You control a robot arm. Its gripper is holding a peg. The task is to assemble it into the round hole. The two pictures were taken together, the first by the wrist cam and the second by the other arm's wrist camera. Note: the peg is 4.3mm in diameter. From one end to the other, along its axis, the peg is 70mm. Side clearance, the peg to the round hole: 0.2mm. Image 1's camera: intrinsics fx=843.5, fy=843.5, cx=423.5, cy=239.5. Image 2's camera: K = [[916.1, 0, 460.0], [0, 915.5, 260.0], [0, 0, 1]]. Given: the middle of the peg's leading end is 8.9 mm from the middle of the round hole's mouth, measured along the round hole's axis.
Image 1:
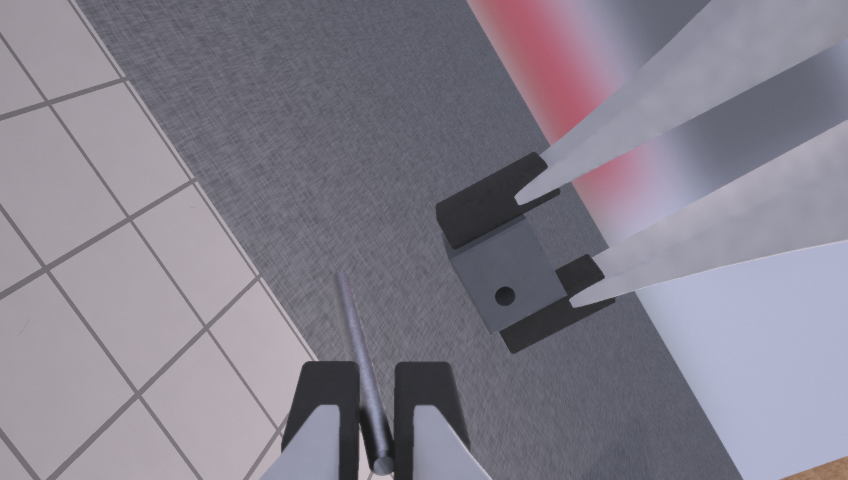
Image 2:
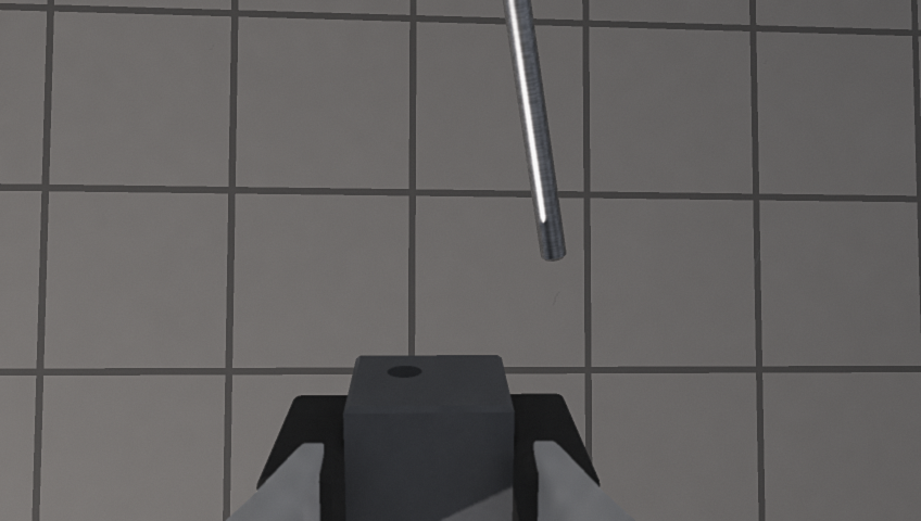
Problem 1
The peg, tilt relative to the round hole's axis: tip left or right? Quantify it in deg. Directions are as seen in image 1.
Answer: 7° left

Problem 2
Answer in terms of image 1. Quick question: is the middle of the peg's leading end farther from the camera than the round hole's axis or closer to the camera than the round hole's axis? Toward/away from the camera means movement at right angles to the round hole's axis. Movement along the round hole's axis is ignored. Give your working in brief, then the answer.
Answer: Image 1: tip at [339, 279], round hole at [505, 296]
Image 2: tip at [554, 258], round hole at [404, 371]
Let g be the gap along the axis, d the offset away from image 1's camera, and s the offset to the right in image 1
s ≈ -36.4 mm
In image 1 it looks -18.9 mm out along the axis: 0.31 g + 0.91 d + 0.28 s = -18.9
In image 2 it looks 18.4 mm out along the axis: 0.94 g + 0.13 d - 0.32 s = 18.4
Solving: g = 8.9 mm, d = -12.6 mm
=> Closer

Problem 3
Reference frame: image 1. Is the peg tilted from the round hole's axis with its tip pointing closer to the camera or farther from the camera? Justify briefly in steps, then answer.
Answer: Tip at [339, 279]
50 mm back along its center line: [367, 393]
If it were straight, that would be at [322, 361]
The difference has a component of 41.1 px farther from the camera
At about 5.77 px/mm, that's 41.1 / 5.77 = 7.1 mm
Its rear end leans asin(7.1 / 50) = 8° that way, so its tip points closer to the camera
=> Closer

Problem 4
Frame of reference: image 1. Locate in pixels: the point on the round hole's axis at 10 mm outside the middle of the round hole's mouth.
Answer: [511, 309]

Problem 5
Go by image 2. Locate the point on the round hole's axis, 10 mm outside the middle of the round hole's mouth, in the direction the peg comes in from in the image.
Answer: [403, 301]

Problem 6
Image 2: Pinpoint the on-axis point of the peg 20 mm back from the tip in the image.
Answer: [537, 141]

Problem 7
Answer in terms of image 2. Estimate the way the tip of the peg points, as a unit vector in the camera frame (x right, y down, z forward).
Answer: [0.17, 0.94, 0.29]

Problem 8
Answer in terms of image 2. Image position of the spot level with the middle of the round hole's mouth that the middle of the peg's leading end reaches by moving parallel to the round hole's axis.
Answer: [552, 309]

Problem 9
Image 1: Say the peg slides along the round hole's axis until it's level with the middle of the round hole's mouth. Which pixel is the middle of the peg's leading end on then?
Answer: [341, 269]

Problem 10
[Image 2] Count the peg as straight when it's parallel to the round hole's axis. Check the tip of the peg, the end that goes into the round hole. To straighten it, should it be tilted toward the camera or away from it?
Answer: Toward the camera

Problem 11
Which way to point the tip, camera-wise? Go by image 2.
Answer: Toward the camera.
